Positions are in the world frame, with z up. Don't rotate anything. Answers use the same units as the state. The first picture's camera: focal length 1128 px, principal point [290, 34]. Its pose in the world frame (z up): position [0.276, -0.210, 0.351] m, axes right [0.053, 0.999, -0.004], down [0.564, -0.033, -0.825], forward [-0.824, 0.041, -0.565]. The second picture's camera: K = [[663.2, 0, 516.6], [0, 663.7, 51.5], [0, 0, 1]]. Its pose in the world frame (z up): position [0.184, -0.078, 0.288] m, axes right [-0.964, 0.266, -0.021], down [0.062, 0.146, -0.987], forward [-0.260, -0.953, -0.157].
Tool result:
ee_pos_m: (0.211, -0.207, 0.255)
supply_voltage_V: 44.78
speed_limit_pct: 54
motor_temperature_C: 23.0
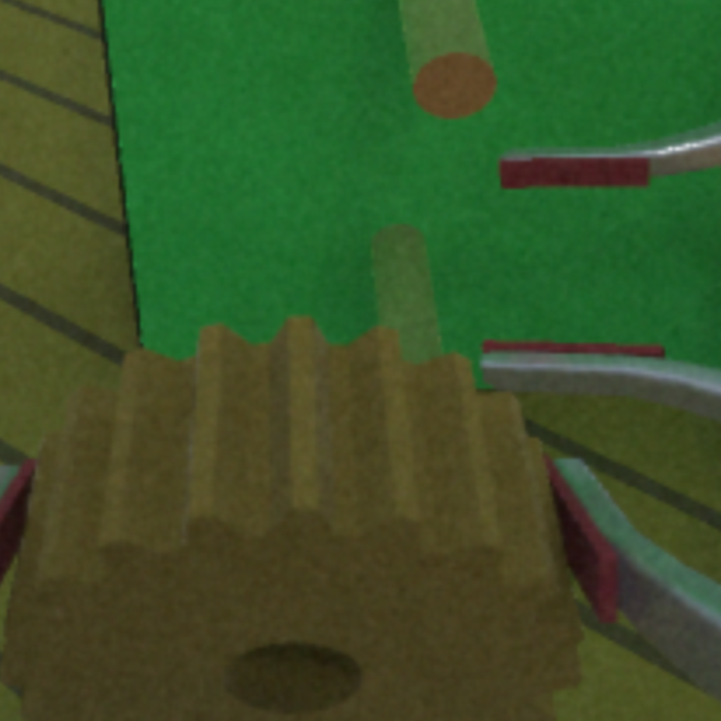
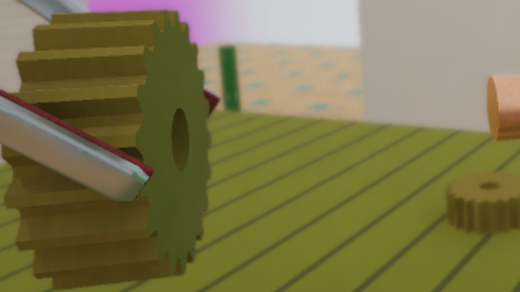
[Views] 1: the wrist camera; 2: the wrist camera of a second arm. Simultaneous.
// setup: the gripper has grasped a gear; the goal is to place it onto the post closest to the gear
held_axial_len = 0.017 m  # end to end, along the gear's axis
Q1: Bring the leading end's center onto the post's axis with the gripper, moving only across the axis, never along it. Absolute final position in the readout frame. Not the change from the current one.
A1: (0.212, -0.185, 0.262)
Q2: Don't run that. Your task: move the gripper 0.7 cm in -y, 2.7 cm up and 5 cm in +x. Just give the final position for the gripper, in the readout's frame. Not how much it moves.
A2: (0.261, -0.214, 0.282)
